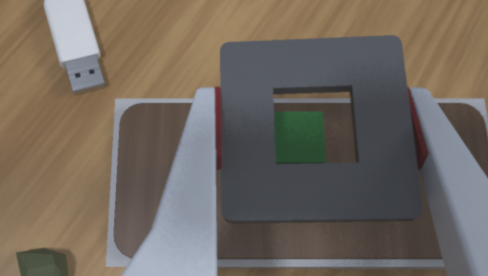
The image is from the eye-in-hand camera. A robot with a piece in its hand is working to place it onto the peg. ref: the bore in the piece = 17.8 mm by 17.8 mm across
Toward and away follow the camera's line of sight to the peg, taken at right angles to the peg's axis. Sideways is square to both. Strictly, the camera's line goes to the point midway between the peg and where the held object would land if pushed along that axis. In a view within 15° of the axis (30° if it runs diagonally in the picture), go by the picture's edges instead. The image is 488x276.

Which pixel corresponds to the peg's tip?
[298, 136]
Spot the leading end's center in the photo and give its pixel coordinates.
[313, 129]
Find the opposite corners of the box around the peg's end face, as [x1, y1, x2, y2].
[270, 111, 326, 162]
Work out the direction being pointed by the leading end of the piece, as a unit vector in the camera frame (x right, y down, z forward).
[0.10, 0.35, 0.93]
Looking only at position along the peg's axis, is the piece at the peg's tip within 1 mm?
No
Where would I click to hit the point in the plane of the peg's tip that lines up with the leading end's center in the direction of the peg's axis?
[298, 153]
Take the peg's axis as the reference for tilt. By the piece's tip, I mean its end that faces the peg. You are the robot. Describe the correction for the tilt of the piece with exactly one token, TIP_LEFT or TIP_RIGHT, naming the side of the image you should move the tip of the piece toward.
TIP_LEFT
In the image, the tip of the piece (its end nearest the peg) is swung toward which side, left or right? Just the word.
right
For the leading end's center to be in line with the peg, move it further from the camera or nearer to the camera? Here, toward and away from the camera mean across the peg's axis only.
Further
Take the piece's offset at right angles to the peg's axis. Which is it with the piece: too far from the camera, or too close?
Too close to the camera, 4.2 mm.
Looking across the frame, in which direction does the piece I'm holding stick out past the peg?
To the right.
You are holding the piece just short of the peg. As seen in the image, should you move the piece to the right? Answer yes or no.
No
